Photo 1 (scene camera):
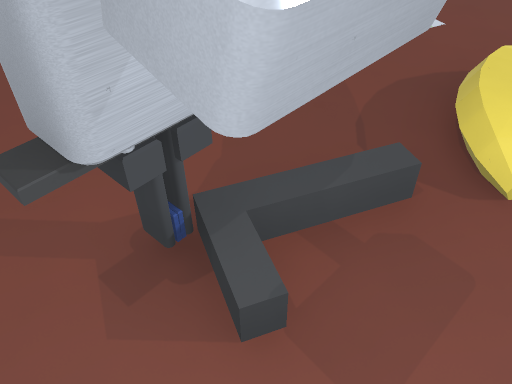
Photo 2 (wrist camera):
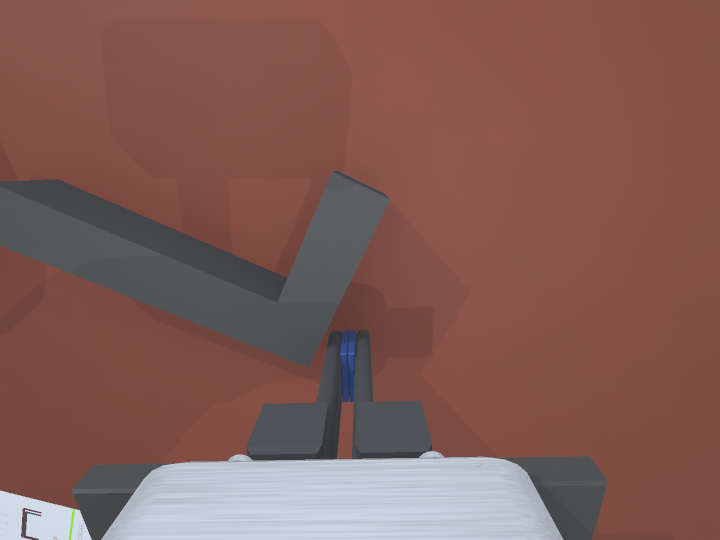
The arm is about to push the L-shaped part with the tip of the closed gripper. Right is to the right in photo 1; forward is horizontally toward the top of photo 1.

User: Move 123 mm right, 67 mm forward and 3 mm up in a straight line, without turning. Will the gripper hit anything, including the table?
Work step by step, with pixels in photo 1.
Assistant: Path of the gripper's tip: (168, 228) to (417, 130)
Height above the table: 9 mm to 12 mm
After 4 mm, a finger hits the L-shaped part at (198, 204).
Answer: Yes.
